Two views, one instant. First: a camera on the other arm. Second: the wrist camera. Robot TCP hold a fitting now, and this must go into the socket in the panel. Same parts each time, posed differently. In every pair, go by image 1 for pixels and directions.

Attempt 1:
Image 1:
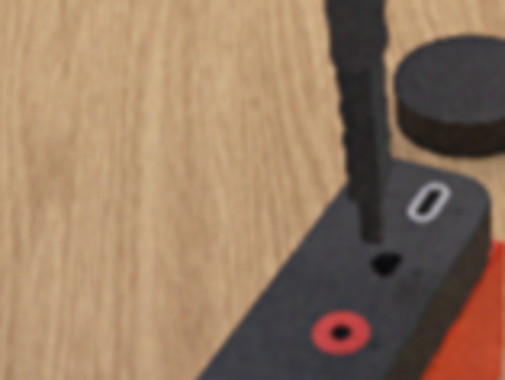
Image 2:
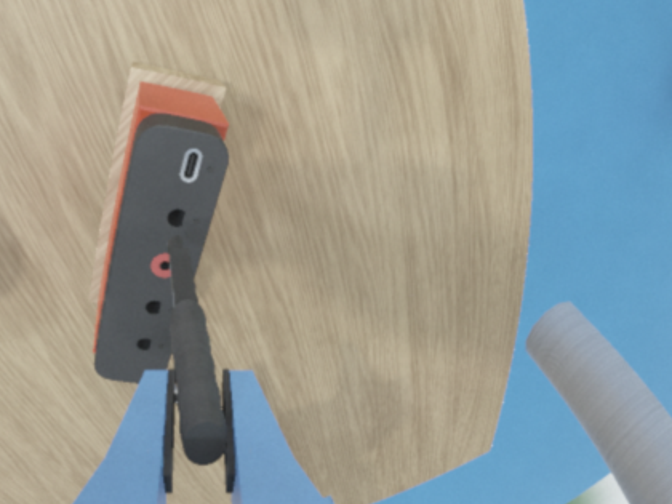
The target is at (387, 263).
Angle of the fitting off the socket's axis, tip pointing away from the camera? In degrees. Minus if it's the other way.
0
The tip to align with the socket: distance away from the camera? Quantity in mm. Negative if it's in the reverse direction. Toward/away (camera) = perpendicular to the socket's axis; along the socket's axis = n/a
2.9
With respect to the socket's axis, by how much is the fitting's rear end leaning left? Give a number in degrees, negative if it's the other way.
0
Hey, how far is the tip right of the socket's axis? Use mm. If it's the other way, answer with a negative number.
-1.7
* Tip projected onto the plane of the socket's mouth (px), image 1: (379, 275)

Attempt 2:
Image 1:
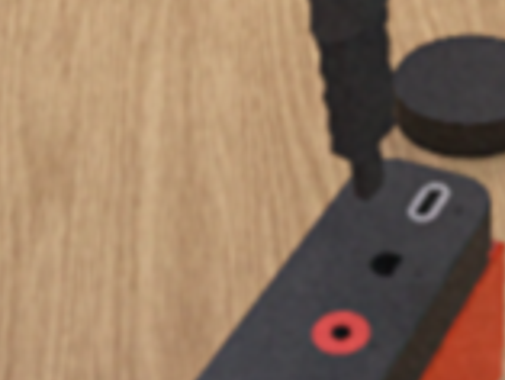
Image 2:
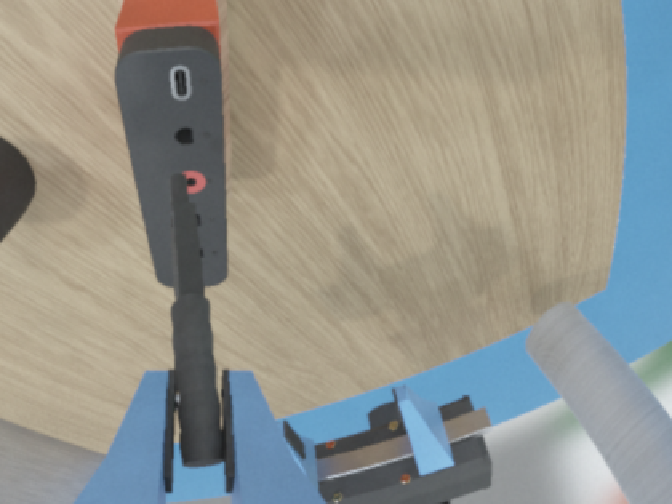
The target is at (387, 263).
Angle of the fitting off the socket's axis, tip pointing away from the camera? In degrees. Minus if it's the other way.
8
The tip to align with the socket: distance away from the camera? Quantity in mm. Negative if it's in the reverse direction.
0.0
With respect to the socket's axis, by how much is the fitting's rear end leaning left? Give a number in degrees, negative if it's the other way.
1
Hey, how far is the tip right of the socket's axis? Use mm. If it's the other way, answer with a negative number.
-2.2
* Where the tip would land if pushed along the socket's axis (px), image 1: (375, 264)

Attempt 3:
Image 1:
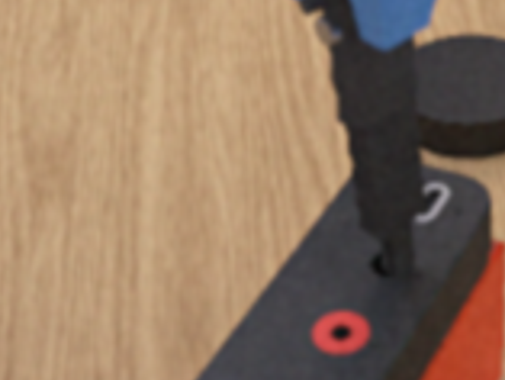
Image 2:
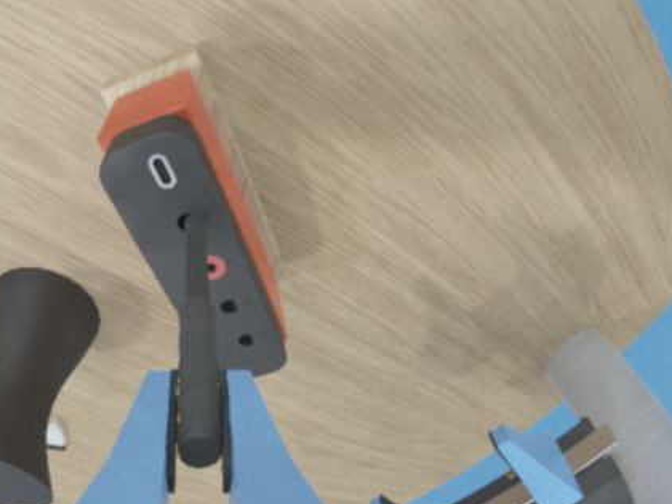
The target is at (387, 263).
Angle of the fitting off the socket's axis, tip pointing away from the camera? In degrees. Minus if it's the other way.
3
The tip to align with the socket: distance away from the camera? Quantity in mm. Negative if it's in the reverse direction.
1.2
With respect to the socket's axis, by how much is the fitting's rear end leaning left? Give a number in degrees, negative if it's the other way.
3
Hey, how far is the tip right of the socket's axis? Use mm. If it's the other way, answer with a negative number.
2.2
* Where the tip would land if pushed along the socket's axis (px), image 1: (399, 267)

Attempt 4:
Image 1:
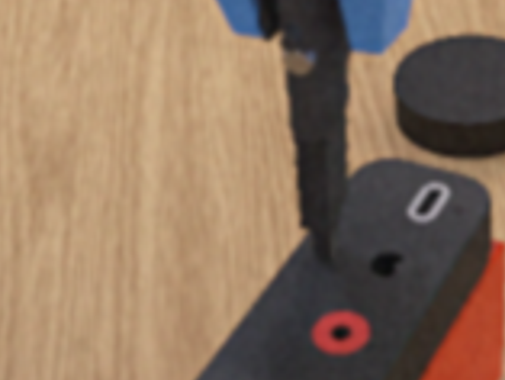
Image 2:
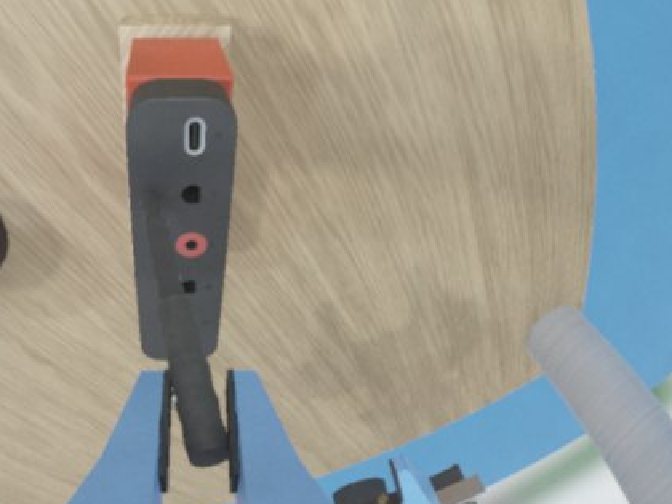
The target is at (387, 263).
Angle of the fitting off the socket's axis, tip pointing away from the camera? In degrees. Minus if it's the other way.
12
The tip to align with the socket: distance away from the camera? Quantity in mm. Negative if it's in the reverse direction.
-4.9
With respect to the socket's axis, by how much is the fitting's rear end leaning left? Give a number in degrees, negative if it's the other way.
-3
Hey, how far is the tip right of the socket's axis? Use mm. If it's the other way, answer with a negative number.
-10.8
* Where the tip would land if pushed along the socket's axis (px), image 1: (327, 251)
